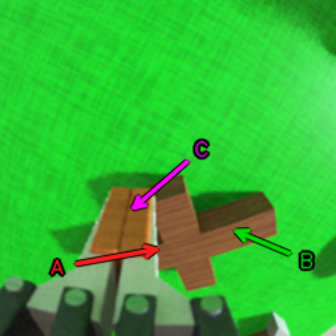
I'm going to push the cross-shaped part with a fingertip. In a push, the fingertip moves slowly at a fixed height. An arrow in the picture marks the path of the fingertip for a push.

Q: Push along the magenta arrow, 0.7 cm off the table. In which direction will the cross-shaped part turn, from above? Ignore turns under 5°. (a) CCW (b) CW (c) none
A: a
